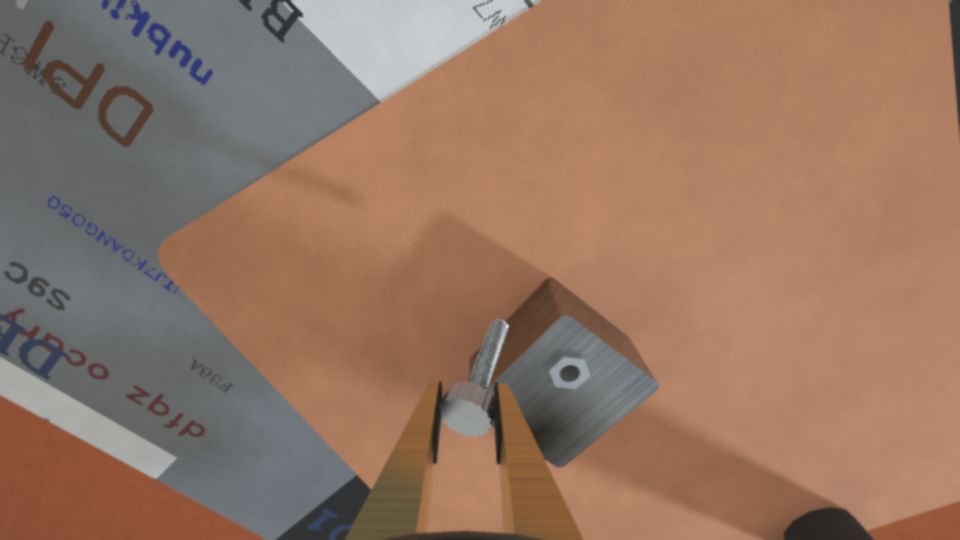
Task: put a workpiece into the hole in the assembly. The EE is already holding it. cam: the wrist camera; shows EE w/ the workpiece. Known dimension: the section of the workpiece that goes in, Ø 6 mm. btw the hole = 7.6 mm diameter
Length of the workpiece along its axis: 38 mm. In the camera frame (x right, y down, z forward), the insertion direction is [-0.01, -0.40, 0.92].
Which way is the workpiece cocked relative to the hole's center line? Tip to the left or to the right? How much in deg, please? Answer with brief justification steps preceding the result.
Tip at [499, 325]
30 mm back along its center line: [473, 395]
If it were straight, that would be at [506, 385]
The difference has a component of 35.7 px to the left
At about 3.7 px/mm, that's 35.7 / 3.7 = 9.6 mm
Its rear end leans asin(9.6 / 30) = 19° that way, so its tip points to the right
=> 19 deg right

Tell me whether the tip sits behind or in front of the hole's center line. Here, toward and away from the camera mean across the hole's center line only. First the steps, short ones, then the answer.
Tip at [499, 325], hole at [569, 373]
Gap along the axis ≈ 4.0 mm
Pushed straight in, it lands at [499, 319]
Its miss has a component of 67.8 px toward the viewer
Scale that way ≈ 2.38 px/mm
Offset = 67.8 / 2.38 = 28.5 mm
=> In front

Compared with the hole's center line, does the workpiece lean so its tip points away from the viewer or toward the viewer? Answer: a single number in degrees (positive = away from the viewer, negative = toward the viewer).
-5
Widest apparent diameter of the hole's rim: 21 px
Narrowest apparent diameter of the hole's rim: 17 px
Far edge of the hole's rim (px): [571, 381]
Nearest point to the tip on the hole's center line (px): [572, 380]
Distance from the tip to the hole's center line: 34.6 mm
